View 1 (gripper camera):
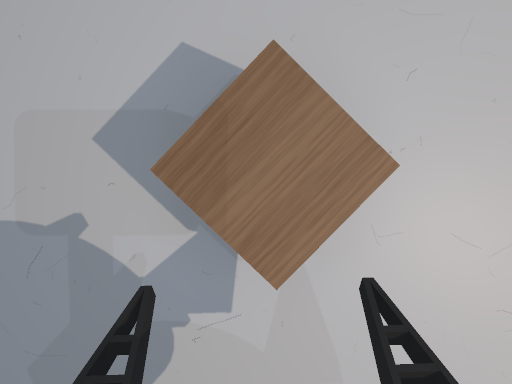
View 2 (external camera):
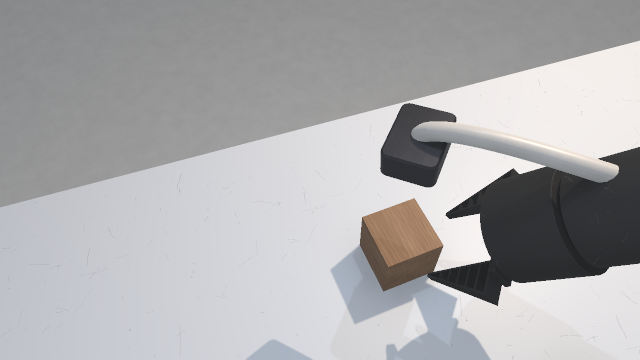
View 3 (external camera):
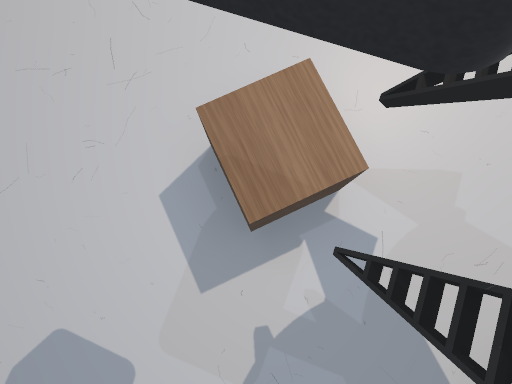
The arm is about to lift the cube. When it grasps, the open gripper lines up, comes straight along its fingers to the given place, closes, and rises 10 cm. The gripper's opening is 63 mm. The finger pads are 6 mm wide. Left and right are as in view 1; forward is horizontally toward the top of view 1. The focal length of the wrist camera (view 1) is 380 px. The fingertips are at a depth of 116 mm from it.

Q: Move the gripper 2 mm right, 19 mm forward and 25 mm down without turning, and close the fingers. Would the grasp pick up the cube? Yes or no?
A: No

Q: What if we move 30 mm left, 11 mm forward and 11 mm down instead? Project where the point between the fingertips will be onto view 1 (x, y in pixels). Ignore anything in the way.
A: [167, 244]

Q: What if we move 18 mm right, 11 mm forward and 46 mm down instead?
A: [298, 227]

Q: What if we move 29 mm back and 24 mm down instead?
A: [256, 342]

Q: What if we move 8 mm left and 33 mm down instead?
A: [236, 260]

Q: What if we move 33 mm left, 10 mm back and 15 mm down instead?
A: [161, 301]

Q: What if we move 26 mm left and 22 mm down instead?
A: [185, 269]
